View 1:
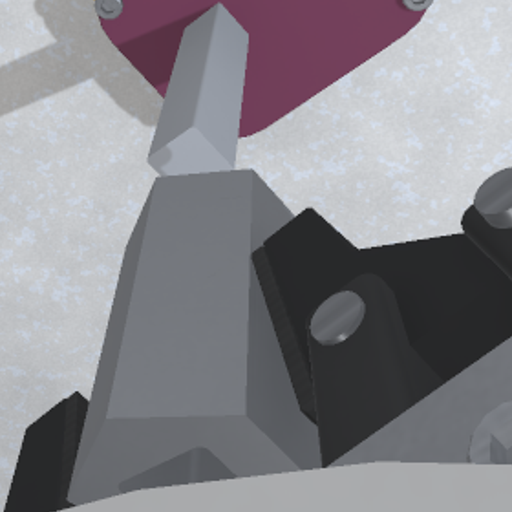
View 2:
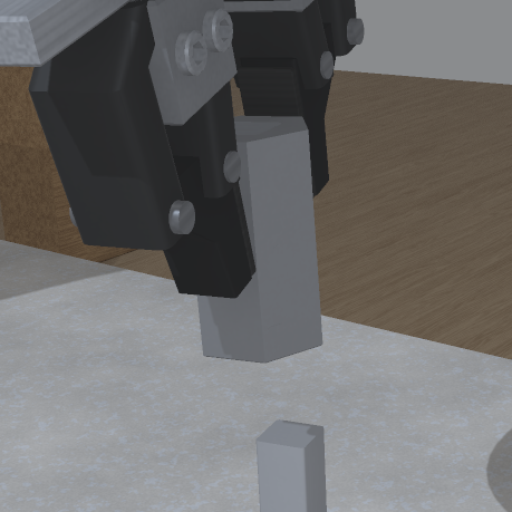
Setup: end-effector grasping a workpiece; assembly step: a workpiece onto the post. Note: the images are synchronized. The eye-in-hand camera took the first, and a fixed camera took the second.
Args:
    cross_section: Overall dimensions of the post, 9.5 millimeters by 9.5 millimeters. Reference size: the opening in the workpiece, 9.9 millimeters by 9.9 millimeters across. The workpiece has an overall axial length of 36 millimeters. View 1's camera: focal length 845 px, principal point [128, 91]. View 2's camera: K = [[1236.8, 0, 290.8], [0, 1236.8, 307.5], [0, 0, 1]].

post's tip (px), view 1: [190, 165]
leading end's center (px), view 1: [216, 239]
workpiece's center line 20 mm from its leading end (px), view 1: [206, 358]
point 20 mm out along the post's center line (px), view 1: [173, 248]
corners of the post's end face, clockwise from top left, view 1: [144, 159], [193, 125], [236, 171], [187, 203]
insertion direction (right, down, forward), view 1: [0.17, -0.45, 0.88]
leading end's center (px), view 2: [261, 339]
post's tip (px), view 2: [290, 433]
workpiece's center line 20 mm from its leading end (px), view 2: [251, 226]
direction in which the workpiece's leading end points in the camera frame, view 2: [0.07, 0.94, 0.33]
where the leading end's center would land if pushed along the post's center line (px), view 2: [267, 443]
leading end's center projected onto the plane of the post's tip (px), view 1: [226, 157]

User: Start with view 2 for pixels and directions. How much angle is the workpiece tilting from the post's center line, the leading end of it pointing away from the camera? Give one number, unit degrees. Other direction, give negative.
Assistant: 0

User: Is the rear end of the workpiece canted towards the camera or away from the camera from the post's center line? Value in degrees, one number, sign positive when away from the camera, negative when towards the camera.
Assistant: 0

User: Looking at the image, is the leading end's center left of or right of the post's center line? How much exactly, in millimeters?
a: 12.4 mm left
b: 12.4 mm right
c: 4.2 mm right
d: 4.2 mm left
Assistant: d

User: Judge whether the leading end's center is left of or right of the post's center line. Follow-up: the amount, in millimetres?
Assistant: 4.2 mm left

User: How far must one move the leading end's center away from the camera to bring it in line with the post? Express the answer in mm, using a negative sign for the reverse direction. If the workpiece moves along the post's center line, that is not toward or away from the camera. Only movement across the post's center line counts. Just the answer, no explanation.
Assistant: +3.7

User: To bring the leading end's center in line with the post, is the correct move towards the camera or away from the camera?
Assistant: away

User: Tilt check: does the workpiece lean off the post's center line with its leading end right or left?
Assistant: right

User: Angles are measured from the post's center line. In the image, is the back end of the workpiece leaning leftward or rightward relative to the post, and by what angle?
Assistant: Leftward, 2°

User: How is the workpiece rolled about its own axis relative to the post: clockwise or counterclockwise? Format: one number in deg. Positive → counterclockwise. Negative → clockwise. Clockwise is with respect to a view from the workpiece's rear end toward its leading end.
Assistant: -2

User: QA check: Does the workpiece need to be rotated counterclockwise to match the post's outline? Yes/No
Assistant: Yes

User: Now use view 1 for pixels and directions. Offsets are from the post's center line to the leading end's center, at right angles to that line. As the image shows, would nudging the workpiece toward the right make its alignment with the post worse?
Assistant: Yes

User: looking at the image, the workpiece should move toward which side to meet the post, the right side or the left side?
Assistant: the left side
